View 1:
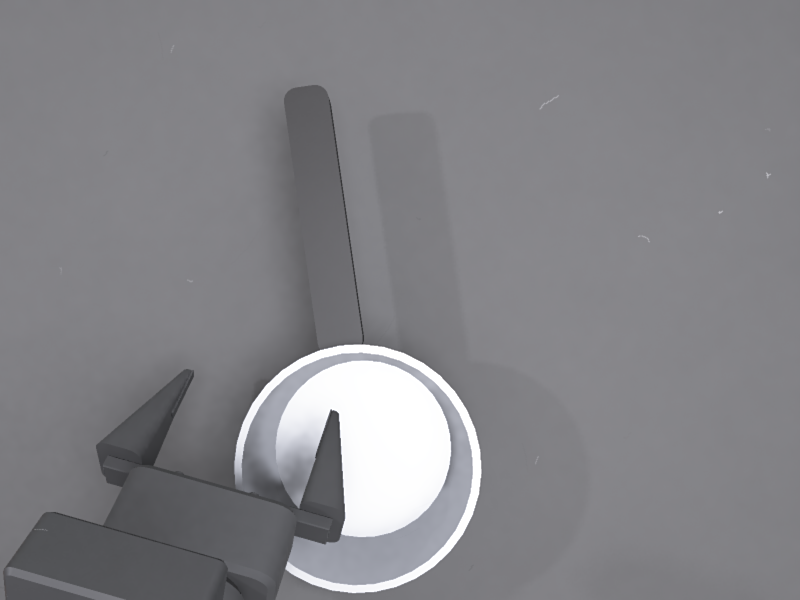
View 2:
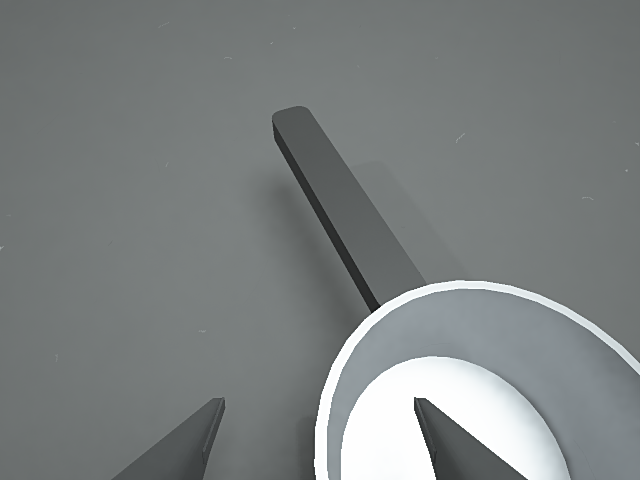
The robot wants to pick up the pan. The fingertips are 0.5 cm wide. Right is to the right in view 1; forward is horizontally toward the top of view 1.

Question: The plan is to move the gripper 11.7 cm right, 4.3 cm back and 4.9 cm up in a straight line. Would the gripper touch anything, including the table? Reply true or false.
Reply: true
